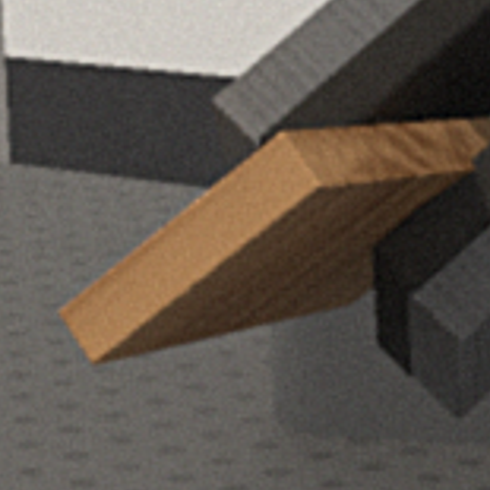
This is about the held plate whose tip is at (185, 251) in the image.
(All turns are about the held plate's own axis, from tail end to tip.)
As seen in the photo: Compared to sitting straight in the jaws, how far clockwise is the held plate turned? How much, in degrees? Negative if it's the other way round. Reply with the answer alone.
13

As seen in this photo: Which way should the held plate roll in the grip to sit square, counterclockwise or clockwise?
counterclockwise

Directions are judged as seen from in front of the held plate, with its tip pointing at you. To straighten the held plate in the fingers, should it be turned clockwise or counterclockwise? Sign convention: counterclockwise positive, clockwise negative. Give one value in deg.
13
